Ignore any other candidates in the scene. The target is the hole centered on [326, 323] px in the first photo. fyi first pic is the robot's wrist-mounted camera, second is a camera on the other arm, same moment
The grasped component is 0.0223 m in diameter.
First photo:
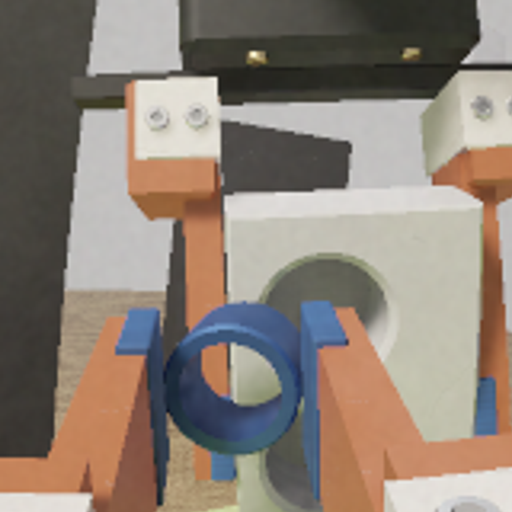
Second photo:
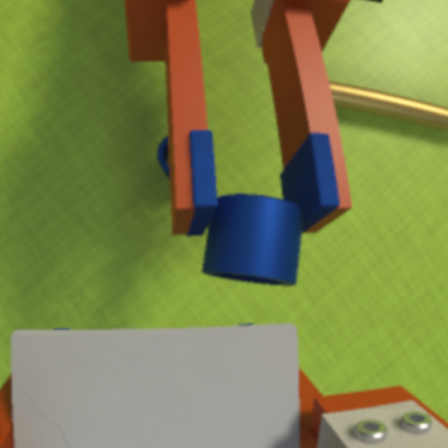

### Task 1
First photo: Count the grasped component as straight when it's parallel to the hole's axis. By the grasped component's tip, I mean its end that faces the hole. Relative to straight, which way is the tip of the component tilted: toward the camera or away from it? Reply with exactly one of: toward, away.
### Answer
away
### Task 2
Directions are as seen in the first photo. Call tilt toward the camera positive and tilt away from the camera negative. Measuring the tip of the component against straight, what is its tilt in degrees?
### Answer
-7°
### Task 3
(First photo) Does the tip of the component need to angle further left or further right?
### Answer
Further left
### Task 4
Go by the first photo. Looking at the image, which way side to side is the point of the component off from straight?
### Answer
Right
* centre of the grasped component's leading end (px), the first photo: (246, 362)
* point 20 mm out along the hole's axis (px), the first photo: (341, 360)
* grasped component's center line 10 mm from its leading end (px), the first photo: (237, 379)
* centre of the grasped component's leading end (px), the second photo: (248, 279)
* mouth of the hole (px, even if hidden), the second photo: (182, 329)
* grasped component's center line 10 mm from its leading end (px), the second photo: (254, 237)
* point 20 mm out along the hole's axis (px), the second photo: (179, 241)
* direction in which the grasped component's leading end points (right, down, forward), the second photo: [-0.15, 0.98, -0.11]
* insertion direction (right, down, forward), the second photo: [0.02, 0.98, -0.19]
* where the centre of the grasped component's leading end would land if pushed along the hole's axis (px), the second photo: (251, 327)
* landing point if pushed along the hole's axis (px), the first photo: (244, 341)
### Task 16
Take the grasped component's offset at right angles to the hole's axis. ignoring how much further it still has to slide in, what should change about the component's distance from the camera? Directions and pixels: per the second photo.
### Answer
make it closer
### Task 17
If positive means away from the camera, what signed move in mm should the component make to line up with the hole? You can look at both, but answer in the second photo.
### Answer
-5.0 mm
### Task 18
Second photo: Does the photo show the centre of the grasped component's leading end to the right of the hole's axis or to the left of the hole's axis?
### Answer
right
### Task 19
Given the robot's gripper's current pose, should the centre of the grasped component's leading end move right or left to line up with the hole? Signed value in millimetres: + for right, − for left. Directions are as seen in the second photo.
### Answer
-15.3
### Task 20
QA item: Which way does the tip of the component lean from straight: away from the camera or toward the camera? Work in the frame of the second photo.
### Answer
The tip leans 3° away from the camera.
